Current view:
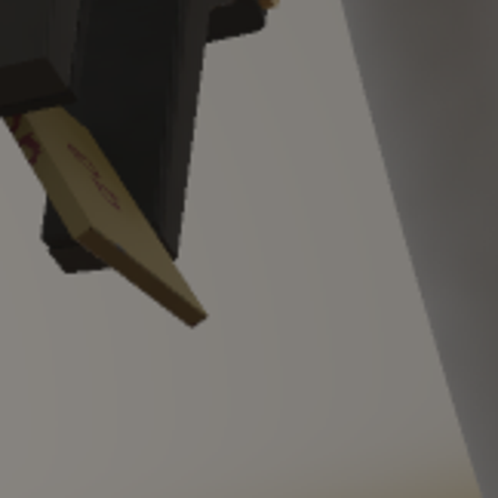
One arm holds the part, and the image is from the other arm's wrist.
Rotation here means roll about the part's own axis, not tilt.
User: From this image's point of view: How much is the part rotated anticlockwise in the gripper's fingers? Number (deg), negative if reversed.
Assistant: +10
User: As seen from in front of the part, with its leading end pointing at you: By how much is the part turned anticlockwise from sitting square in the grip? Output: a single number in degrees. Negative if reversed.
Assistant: +10
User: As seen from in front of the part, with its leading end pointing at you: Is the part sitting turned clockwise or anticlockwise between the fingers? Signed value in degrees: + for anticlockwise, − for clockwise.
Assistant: +10
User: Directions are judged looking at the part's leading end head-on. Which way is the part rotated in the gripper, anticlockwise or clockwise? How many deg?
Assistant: anticlockwise, 10°
